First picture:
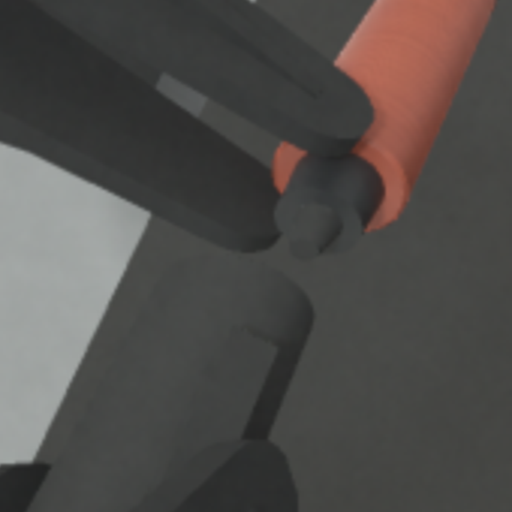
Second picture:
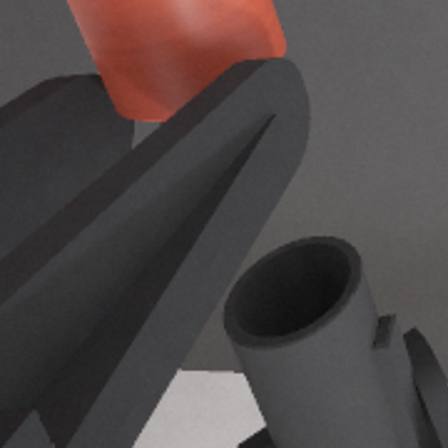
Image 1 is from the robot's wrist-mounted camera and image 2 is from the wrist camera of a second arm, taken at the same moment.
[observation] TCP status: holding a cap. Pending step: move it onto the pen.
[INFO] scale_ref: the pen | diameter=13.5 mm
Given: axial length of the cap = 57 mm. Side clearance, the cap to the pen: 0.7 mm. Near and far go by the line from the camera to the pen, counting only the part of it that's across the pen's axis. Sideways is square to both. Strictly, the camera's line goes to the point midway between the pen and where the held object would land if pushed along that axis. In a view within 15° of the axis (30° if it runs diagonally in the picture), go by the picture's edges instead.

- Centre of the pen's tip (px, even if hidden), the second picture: (242, 169)
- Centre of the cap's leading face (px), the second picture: (294, 287)
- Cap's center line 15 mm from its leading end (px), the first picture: (190, 402)

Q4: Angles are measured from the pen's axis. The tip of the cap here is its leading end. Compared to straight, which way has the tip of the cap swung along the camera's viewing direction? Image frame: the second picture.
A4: Toward the camera

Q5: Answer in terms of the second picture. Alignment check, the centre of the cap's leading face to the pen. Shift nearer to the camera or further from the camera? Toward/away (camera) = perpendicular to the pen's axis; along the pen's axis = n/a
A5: Further

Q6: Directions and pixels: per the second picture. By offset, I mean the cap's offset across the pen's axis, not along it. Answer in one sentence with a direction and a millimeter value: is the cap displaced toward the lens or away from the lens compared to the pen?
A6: It is displaced 5.9 mm toward the lens.
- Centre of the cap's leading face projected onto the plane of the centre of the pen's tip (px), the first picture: (288, 216)
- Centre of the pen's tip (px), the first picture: (303, 249)
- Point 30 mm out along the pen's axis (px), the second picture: (303, 324)
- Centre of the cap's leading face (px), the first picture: (237, 303)
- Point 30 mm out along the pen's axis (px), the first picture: (216, 409)
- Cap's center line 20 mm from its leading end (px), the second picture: (326, 376)
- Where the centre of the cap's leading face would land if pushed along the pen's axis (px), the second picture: (255, 190)

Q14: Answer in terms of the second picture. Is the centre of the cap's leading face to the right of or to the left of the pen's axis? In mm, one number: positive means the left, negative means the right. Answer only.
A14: -0.5
